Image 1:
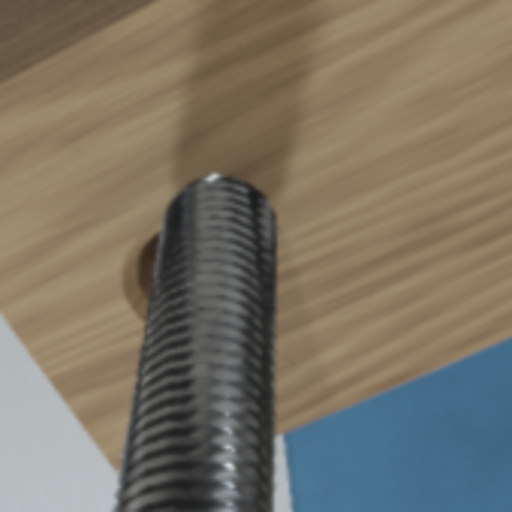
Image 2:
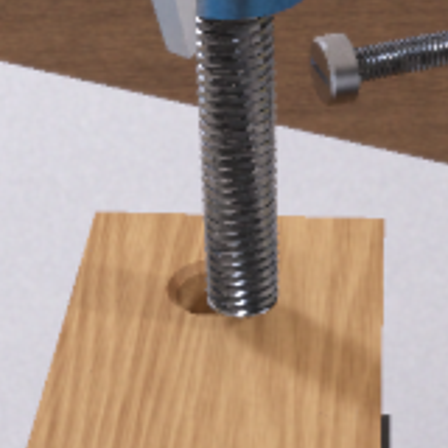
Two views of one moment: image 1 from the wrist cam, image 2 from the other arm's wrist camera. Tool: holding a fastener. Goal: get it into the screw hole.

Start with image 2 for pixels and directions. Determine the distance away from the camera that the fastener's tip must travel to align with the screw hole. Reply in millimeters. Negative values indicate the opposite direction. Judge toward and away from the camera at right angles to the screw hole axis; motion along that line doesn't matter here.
+9

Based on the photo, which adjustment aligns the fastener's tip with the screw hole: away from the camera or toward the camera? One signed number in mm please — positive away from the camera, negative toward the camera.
+9

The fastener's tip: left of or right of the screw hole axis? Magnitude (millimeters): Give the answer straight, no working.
Right, 7 mm

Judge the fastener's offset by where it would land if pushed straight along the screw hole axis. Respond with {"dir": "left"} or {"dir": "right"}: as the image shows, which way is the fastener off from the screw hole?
{"dir": "right"}

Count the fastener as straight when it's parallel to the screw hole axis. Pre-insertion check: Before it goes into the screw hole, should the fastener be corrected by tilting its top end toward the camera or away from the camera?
Its top end should be tilted 3° toward the camera.
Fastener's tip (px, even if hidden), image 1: (220, 223)
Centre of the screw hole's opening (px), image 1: (192, 279)
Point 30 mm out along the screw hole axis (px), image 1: (188, 404)
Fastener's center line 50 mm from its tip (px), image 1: (198, 467)
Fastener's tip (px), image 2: (243, 299)
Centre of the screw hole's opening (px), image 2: (212, 286)
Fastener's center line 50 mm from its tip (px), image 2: (236, 98)
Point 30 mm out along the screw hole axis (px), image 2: (207, 176)
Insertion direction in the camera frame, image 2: [-0.03, 0.85, 0.53]
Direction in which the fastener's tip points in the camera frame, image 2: [-0.02, 0.88, 0.48]
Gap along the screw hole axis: 3 mm
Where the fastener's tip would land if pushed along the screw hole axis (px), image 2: (243, 311)
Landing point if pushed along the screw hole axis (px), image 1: (220, 212)

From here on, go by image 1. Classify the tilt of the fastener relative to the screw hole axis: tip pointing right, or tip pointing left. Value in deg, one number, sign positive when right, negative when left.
+3

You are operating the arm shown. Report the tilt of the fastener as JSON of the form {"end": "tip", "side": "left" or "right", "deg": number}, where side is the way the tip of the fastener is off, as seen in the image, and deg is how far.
{"end": "tip", "side": "right", "deg": 3}

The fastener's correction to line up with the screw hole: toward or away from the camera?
Away
